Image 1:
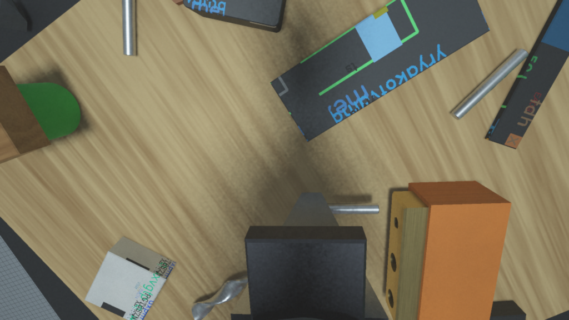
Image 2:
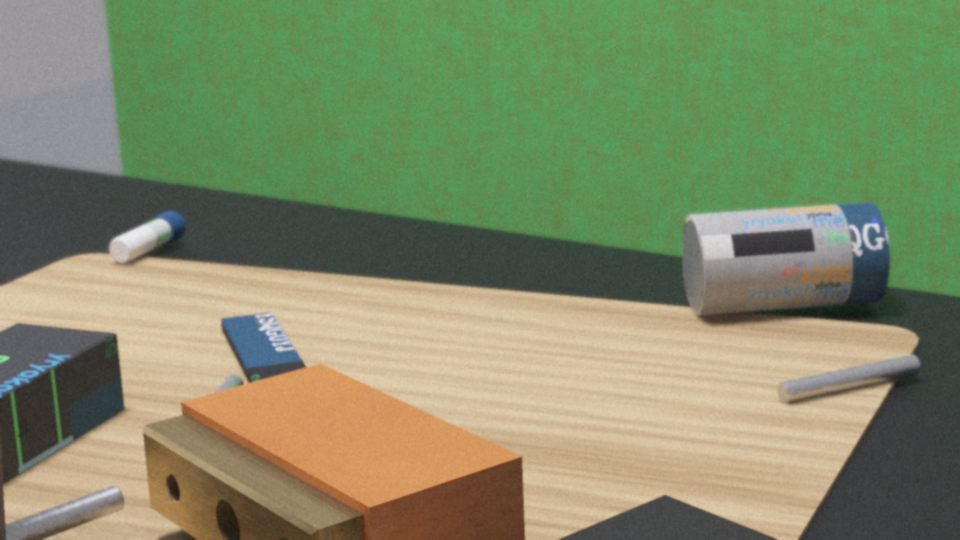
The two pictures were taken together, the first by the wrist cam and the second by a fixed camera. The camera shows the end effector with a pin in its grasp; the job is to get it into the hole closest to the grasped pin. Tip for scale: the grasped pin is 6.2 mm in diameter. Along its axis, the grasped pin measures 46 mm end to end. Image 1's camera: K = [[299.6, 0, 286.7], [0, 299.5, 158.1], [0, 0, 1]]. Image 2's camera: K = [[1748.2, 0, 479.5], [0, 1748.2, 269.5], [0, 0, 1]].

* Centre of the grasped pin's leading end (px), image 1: [378, 208]
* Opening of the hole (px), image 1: [396, 222]
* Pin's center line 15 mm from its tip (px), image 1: [351, 208]
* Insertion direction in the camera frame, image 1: [1.00, -0.03, -0.03]
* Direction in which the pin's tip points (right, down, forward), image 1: [1.00, -0.02, -0.09]
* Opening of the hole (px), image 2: [173, 488]
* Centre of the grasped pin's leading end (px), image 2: [119, 497]
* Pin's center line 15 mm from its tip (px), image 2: [60, 518]
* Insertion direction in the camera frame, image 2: [0.80, -0.20, 0.57]
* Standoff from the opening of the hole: 10.0 mm
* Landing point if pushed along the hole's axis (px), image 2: [157, 485]
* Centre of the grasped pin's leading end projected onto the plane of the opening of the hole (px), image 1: [395, 208]
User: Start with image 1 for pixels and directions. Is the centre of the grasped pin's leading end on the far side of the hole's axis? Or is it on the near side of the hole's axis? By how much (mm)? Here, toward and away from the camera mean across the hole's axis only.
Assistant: 2.1 mm to the near side
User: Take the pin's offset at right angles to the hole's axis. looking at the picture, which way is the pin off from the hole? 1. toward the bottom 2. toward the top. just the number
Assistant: 2
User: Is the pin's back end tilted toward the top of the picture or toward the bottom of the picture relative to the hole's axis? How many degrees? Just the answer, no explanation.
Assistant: 2° up
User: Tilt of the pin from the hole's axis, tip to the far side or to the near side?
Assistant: Near side
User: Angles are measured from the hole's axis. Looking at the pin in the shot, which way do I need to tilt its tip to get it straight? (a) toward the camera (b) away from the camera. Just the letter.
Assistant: b
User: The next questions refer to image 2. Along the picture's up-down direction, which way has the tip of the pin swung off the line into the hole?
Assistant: Upward
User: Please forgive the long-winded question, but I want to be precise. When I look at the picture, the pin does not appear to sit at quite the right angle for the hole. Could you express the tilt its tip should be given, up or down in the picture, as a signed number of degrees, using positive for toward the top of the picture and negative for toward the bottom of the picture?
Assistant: -3°
